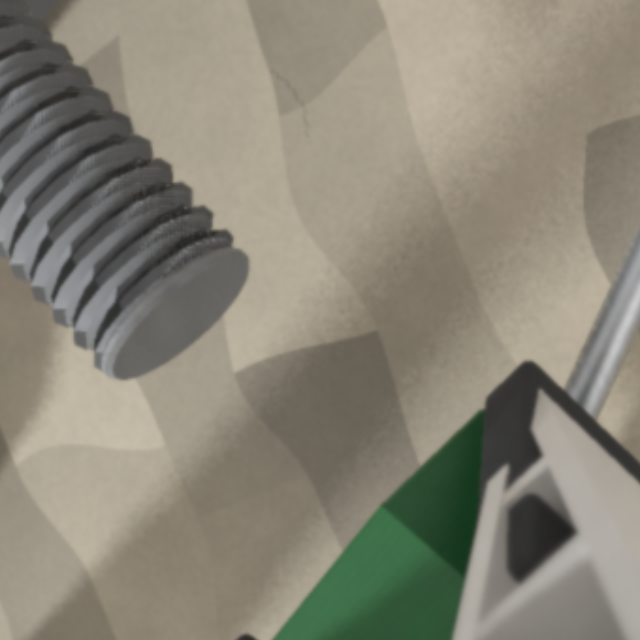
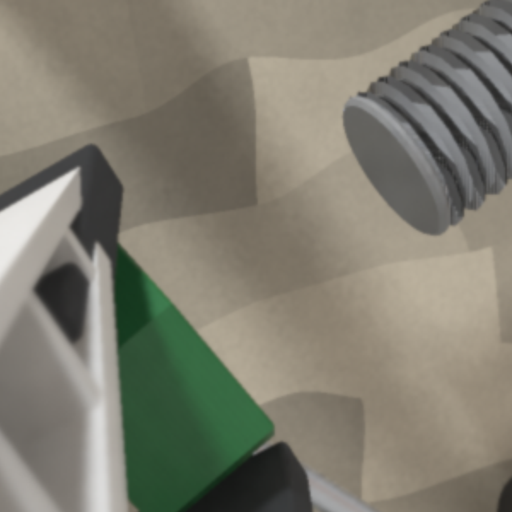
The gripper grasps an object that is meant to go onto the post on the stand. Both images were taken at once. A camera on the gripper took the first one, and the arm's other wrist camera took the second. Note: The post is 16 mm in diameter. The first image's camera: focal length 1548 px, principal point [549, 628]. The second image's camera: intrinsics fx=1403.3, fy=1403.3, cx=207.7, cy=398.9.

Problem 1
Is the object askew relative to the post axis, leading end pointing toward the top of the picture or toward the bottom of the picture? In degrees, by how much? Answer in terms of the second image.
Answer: up, 4.7 deg
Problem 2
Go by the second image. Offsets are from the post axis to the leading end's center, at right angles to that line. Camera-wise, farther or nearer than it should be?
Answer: Nearer
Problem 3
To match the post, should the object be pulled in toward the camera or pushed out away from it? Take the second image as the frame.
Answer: Pushed out
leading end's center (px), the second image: [185, 323]
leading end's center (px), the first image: [372, 540]
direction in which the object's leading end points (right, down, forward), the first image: [-0.75, -0.66, -0.03]
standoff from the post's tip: 24.3 mm
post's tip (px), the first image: [181, 320]
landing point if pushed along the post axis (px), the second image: [394, 172]
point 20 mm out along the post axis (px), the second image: [219, 294]
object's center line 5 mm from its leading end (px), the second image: [144, 359]
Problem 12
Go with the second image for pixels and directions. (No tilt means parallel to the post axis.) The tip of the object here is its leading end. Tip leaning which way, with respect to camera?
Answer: Toward the camera.
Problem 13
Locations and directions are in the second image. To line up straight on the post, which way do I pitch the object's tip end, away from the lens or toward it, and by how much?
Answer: Away from the lens, 5.9°
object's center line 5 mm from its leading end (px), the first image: [418, 580]
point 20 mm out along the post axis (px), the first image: [341, 500]
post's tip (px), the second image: [390, 171]
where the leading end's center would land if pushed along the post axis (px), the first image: [177, 320]
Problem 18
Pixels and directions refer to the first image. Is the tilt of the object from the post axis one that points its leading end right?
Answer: no
